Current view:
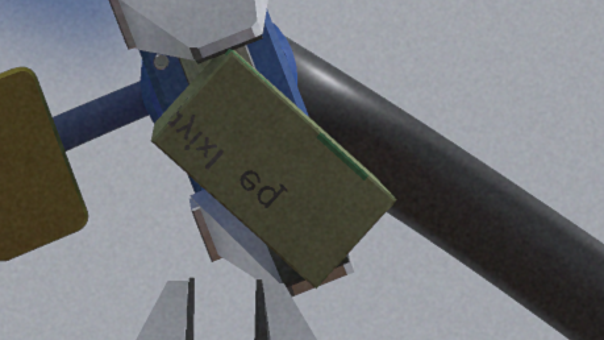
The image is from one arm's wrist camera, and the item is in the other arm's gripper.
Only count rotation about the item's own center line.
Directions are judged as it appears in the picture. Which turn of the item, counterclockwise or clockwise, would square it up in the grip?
Clockwise
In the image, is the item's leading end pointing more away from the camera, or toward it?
Toward
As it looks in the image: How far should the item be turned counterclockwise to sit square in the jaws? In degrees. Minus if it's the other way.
-26.7
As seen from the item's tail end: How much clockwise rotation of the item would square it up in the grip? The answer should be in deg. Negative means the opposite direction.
-26.7
